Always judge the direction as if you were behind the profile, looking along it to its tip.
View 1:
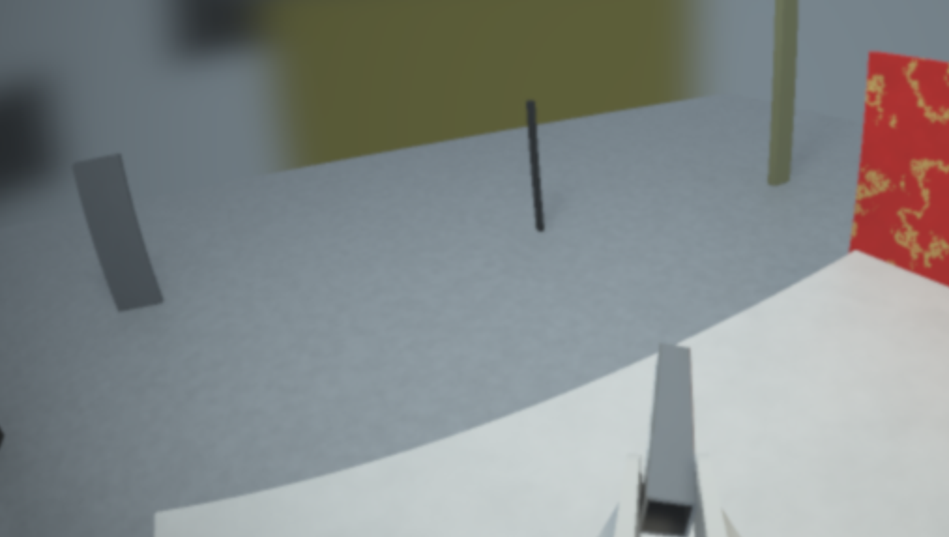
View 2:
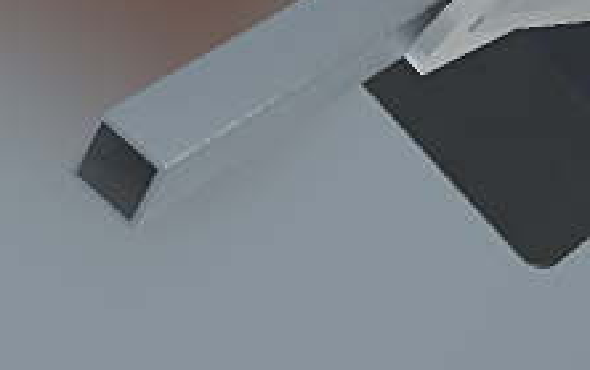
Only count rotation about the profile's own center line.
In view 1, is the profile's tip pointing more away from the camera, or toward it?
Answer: away
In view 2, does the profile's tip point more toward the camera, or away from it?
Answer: toward
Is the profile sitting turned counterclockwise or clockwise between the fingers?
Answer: clockwise
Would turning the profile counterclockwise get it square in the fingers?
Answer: yes
